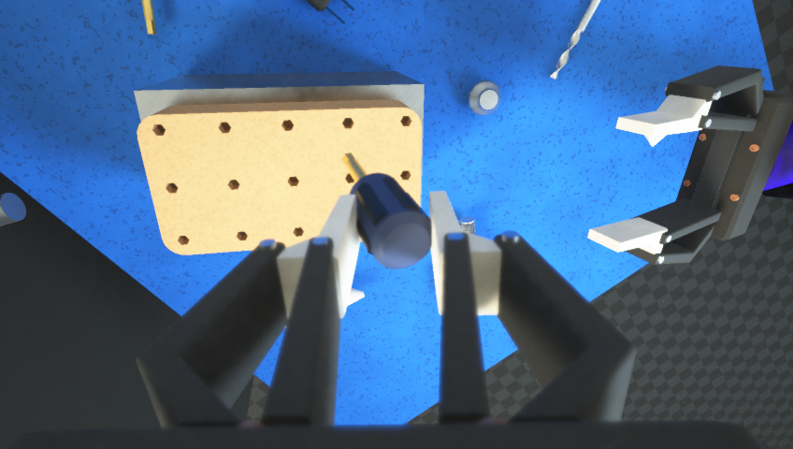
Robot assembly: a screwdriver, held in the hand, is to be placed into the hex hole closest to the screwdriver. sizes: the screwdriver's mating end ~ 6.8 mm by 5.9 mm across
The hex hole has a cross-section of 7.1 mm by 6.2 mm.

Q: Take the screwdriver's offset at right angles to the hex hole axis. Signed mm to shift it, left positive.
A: -3.1 mm

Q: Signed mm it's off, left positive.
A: 3.1 mm

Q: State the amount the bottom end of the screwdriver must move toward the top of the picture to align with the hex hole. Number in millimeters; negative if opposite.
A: 10.9

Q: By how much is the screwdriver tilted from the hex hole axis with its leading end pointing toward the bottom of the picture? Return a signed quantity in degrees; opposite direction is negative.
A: -5

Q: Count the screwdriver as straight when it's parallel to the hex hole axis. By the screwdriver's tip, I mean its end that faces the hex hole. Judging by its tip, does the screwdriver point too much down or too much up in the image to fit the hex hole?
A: up
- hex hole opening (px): [348, 123]
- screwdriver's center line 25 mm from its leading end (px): [359, 175]
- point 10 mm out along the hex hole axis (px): [349, 126]
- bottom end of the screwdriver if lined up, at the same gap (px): [353, 137]
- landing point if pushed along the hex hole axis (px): [343, 141]
